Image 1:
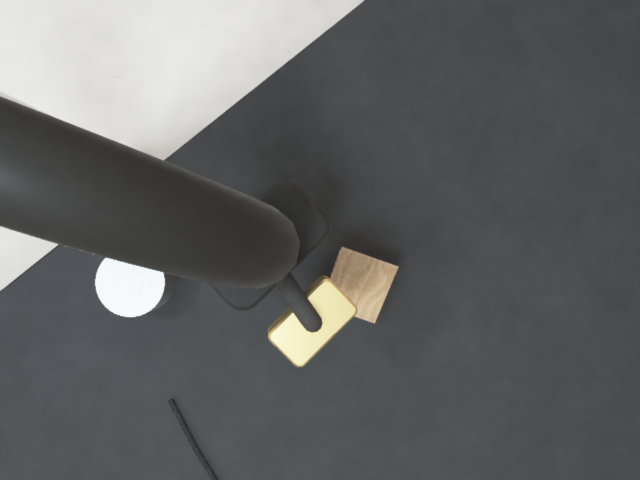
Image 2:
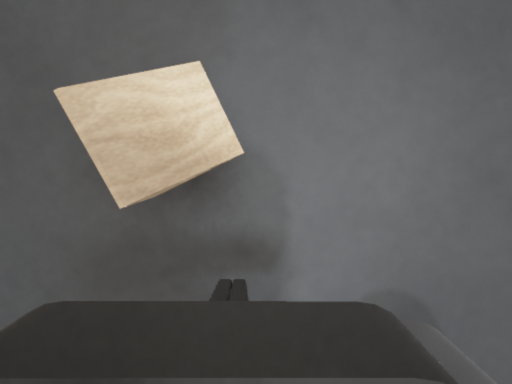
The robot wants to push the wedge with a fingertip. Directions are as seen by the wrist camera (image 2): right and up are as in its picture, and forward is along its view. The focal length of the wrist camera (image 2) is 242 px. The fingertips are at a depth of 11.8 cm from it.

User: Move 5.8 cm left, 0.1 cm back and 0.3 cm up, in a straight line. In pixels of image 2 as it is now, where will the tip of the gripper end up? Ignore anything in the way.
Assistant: (113, 285)

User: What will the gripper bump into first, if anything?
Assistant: Nothing
